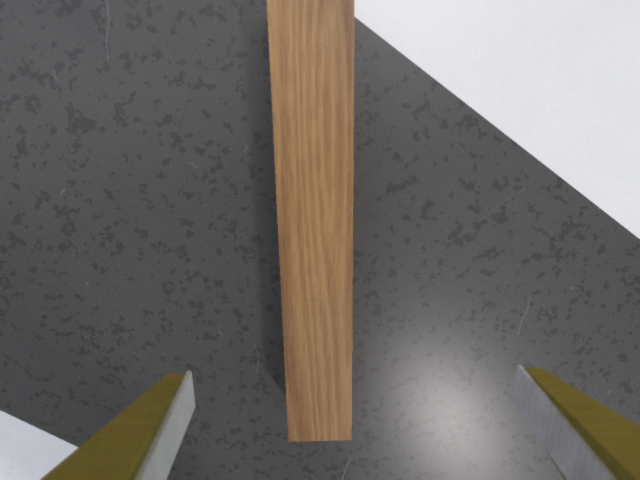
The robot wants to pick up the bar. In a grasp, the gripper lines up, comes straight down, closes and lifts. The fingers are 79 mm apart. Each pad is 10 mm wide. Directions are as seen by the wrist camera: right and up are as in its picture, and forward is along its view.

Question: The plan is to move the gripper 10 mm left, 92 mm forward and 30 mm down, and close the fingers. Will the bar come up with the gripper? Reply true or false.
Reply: true
